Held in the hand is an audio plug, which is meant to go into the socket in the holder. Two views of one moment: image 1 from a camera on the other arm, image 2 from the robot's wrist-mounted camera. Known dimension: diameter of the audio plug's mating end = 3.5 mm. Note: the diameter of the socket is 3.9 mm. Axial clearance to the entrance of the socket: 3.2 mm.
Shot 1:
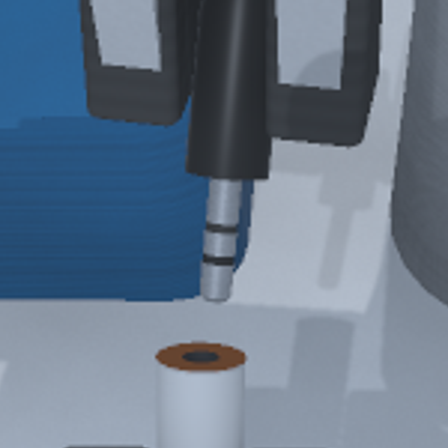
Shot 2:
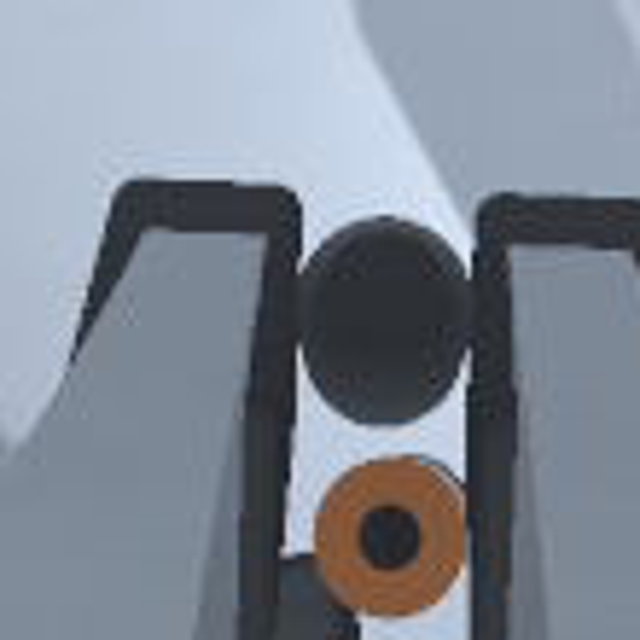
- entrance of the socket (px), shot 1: x=201, y=357
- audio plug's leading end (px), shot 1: x=214, y=300
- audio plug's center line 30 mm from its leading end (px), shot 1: x=240, y=27
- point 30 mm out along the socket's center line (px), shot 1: x=205, y=71
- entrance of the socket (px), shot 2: x=389, y=537
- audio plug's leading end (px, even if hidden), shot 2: x=382, y=367
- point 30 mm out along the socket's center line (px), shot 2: x=354, y=562
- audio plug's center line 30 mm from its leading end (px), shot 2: x=384, y=311
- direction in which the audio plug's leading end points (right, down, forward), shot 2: [0.00, 0.35, 0.94]
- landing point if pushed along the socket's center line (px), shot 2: x=385, y=367
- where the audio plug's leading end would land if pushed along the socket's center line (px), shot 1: x=214, y=328

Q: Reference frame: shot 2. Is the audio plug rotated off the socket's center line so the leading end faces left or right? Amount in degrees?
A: left, 4°

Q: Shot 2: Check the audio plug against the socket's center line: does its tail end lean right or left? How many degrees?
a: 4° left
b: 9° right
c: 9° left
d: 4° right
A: d

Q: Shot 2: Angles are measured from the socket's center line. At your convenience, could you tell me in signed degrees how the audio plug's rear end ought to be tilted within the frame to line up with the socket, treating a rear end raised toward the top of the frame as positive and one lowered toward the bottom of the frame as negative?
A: -5°

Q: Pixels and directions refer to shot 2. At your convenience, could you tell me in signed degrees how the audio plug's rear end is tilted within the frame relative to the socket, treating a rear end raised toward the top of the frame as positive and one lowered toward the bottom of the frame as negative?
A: +5°

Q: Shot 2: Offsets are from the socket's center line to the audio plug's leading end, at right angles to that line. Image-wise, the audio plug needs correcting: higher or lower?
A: Lower

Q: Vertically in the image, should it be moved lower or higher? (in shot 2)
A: Lower
